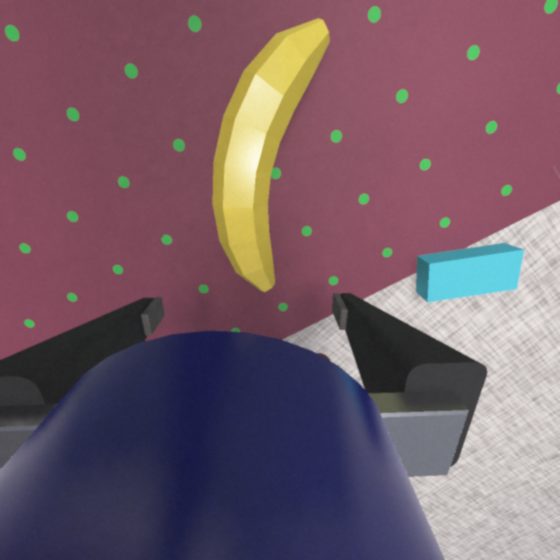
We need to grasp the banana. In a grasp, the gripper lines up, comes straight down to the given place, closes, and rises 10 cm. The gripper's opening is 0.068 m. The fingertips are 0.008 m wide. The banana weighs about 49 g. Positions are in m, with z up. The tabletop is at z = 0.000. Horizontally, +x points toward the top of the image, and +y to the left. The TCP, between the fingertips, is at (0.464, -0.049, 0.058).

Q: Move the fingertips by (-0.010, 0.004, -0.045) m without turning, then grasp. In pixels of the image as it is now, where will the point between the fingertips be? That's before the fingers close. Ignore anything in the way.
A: (246, 283)

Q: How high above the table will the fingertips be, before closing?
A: 0.014 m

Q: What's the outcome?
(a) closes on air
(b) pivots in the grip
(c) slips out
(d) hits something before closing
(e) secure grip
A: c

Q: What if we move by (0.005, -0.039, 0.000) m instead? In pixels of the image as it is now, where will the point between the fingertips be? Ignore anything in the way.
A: (345, 290)
